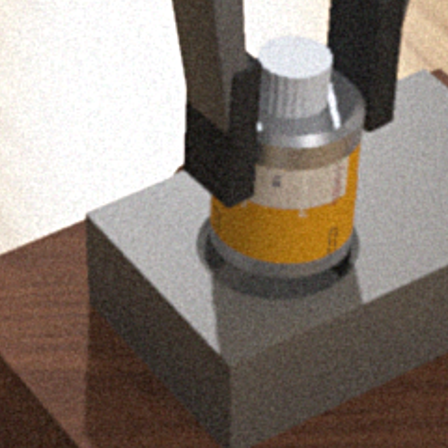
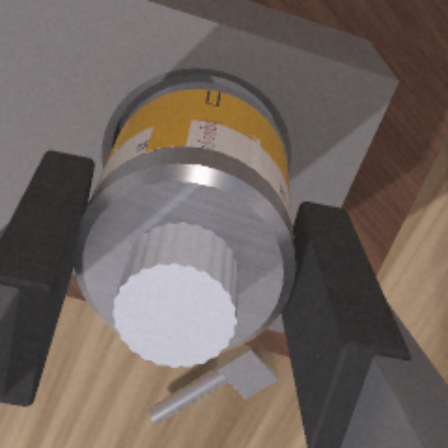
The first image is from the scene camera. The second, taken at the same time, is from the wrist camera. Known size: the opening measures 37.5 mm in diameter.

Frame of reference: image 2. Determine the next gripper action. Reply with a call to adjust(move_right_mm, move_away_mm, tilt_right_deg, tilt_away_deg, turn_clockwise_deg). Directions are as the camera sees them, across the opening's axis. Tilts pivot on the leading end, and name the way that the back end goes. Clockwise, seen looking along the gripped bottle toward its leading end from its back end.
adjust(-1.1, 1.4, 4, 1, 0)
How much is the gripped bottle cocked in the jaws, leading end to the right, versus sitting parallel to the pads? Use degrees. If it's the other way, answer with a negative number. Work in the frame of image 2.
4
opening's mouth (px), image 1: x=277, y=244
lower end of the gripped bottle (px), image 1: x=279, y=238
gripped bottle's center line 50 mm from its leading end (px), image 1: x=292, y=77
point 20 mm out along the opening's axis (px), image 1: x=278, y=183
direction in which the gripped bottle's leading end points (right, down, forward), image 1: [-0.05, 0.81, 0.58]
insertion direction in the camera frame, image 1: [0.01, 0.79, 0.61]
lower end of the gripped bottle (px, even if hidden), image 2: x=201, y=160
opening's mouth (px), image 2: x=196, y=159
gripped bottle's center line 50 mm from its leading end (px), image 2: x=178, y=293
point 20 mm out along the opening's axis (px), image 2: x=195, y=202
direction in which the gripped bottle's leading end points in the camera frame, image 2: [0.09, -0.39, 0.92]
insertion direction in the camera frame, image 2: [0.02, -0.41, 0.91]
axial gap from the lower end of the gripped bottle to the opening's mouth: 3.6 mm
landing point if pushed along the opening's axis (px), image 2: x=201, y=153
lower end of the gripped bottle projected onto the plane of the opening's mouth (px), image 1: x=279, y=248
